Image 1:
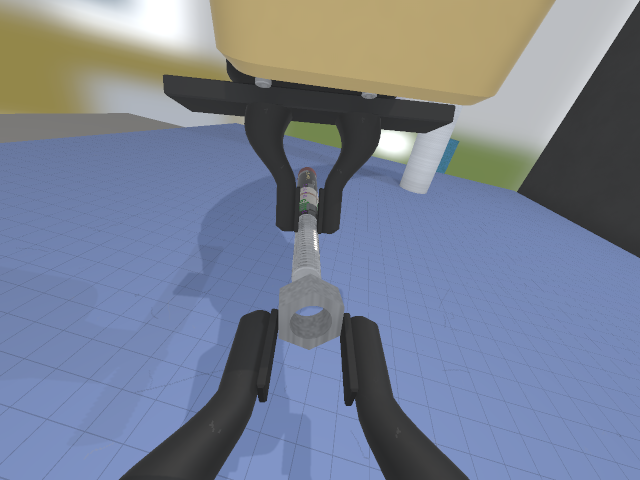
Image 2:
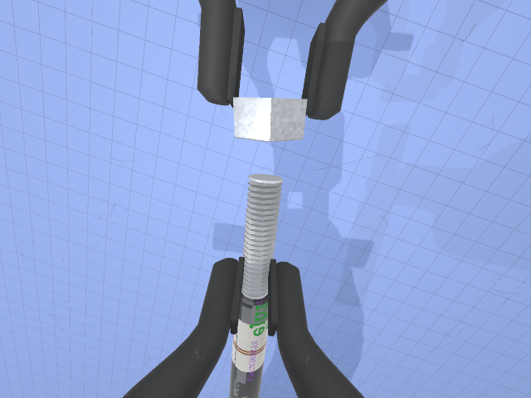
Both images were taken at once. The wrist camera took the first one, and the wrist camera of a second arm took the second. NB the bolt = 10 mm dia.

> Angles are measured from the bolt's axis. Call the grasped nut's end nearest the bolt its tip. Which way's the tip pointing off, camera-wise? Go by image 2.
Away from the camera.

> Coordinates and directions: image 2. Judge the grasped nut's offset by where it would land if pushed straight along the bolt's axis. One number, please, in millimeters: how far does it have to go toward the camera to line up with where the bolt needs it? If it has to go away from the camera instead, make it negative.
-1.8 mm

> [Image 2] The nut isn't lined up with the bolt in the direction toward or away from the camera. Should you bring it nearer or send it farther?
Farther

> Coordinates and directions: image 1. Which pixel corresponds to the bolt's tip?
(306, 279)

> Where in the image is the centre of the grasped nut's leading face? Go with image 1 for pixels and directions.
(308, 301)

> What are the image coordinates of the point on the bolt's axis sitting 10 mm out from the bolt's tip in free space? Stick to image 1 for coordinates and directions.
(306, 302)

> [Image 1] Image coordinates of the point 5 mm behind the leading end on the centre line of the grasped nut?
(309, 313)

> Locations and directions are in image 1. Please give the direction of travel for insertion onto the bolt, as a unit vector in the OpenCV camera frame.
[-0.04, -0.53, 0.84]

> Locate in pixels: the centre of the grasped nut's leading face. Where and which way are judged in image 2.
(268, 136)

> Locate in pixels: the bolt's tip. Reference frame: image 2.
(266, 177)

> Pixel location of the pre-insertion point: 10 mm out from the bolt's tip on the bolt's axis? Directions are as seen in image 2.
(269, 140)

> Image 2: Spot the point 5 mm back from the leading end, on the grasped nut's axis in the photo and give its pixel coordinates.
(269, 114)

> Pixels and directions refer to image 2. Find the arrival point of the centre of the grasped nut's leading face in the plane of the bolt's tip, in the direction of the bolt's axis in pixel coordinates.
(264, 178)

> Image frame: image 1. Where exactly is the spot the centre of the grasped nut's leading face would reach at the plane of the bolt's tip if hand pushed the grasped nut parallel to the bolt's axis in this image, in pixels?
(308, 275)

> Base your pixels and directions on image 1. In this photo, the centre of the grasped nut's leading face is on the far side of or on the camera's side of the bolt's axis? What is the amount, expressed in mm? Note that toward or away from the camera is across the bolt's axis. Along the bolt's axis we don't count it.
camera's side, 1.7 mm

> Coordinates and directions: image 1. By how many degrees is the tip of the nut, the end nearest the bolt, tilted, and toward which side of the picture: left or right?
5° to the left
